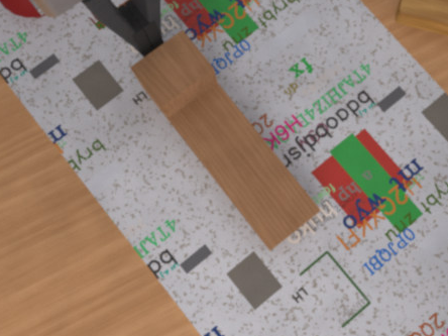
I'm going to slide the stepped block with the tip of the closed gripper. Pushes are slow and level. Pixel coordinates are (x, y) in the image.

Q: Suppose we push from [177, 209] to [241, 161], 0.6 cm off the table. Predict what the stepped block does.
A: It slides, and turns counterclockwise by about 25° (seen from above).
